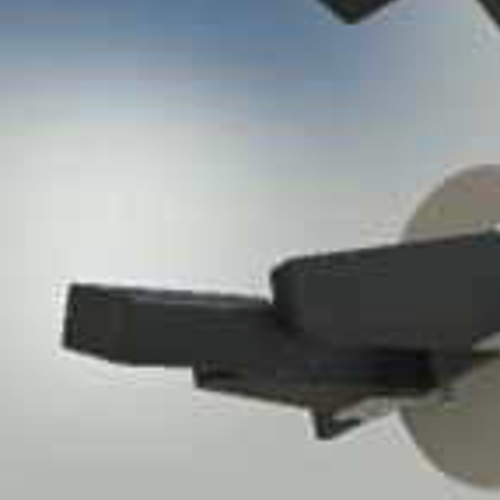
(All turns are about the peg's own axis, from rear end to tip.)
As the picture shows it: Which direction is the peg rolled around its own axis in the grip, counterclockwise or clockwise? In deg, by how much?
27° clockwise
